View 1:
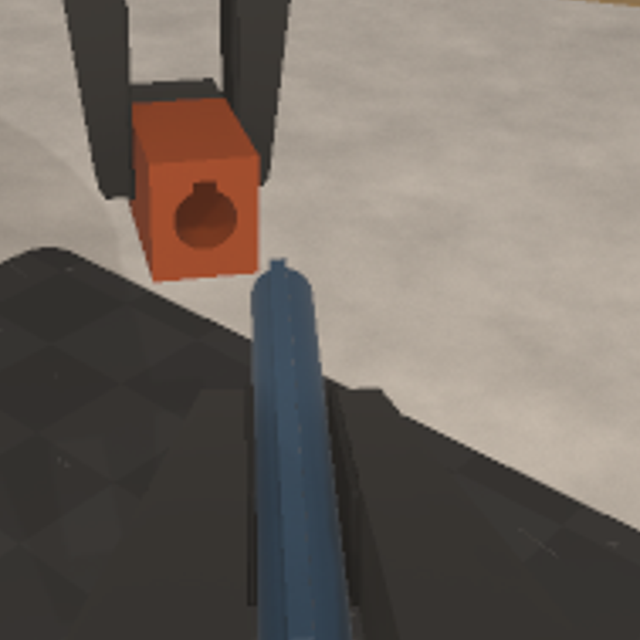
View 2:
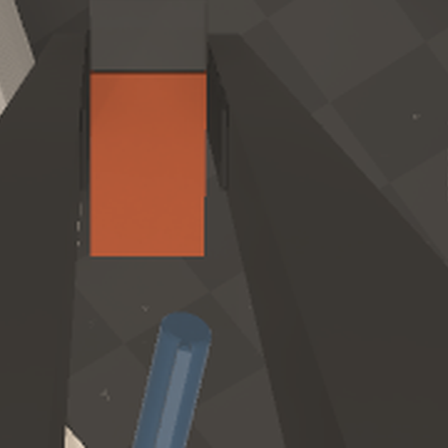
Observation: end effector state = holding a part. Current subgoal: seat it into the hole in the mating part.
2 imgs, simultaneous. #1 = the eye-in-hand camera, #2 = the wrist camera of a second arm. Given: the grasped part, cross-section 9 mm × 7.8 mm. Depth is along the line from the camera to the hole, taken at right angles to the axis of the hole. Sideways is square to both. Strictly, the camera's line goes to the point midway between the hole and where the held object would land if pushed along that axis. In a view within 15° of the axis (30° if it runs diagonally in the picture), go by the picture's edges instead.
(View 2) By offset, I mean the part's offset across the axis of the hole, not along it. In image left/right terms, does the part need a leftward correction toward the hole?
Yes

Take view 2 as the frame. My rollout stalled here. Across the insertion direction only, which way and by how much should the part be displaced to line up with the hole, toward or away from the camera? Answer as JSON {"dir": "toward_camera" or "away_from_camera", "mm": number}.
{"dir": "toward_camera", "mm": 3}

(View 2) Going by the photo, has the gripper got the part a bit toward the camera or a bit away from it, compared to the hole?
A bit away from the camera, 3 mm.

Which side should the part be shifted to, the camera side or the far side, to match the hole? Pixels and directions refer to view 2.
The camera side, 3 mm.

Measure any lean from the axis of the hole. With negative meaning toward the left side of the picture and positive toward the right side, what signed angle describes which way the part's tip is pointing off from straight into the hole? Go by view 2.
+11°

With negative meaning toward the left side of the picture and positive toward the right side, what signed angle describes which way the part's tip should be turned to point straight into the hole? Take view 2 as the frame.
-11°

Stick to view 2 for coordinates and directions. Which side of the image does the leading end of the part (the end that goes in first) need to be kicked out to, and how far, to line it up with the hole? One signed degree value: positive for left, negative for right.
11°
